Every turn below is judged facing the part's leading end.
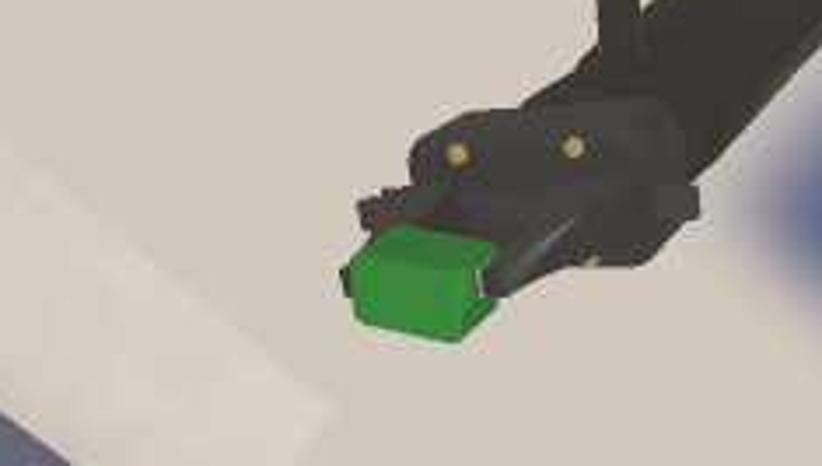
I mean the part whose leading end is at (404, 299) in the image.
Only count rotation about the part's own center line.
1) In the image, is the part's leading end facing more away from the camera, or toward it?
toward
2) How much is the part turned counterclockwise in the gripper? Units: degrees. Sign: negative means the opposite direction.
-12
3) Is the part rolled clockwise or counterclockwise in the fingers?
clockwise
